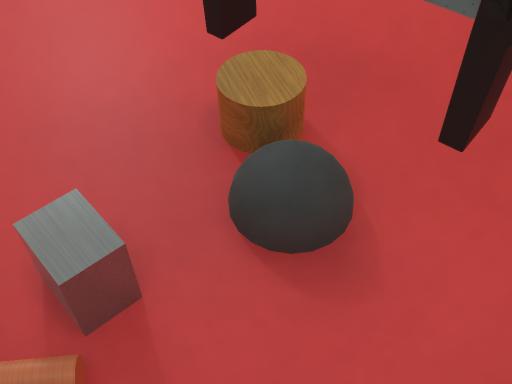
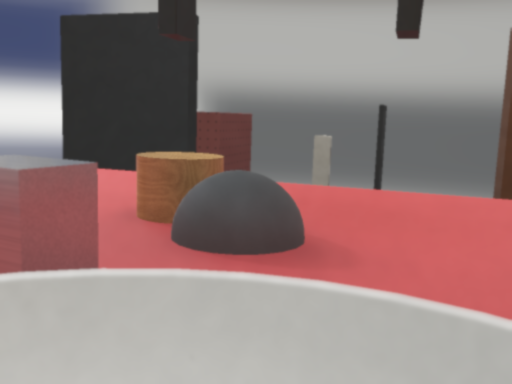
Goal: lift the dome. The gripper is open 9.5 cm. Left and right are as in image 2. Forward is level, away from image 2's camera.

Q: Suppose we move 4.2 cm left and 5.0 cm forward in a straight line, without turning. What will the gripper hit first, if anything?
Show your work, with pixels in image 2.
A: Path of the gripper's tip: (285, 36) to (201, 47)
Height above the table: 9.3 cm to 9.3 cm
Nothing is in the way.
Answer: Nothing
